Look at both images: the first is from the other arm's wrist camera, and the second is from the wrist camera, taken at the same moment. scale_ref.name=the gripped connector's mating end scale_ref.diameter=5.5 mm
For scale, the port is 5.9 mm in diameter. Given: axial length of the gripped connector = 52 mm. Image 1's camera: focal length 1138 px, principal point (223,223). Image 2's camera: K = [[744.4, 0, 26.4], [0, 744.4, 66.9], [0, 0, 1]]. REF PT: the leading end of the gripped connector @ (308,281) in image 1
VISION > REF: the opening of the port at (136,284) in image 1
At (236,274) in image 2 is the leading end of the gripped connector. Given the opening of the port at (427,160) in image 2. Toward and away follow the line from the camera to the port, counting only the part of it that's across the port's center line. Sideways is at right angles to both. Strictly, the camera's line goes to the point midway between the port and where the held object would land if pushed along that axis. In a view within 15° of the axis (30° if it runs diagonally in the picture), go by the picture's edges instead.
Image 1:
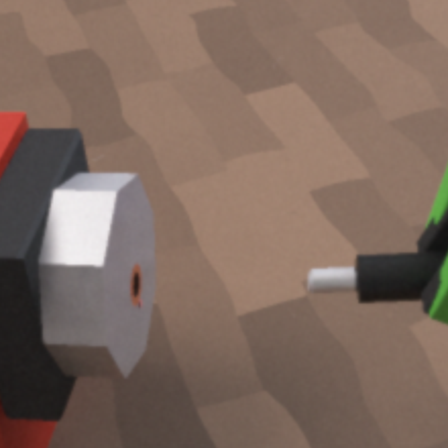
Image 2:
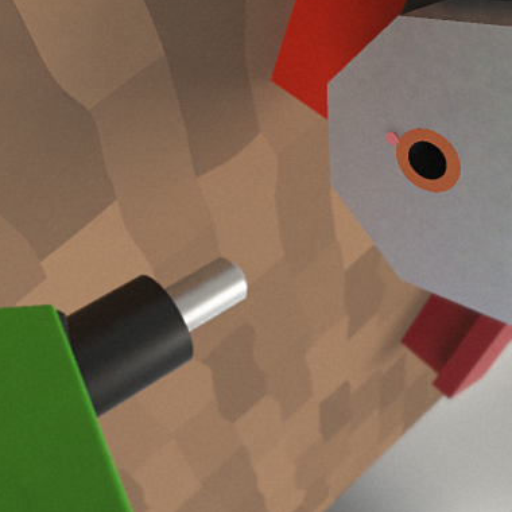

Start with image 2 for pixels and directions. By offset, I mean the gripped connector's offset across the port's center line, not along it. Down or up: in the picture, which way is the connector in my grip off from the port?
down

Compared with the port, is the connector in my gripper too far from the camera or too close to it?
It's too far from the camera.

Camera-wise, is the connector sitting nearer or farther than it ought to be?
farther

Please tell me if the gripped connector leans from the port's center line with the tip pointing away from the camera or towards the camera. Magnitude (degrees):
10° towards
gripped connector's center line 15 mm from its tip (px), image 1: (376,278)
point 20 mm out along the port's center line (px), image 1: (222,288)
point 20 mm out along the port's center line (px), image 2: (338,204)
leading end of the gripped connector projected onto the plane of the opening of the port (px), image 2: (427,175)
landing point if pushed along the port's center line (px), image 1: (137,275)

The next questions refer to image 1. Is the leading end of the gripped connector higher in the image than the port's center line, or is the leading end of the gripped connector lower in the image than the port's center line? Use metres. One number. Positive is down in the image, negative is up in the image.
-0.002

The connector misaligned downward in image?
No
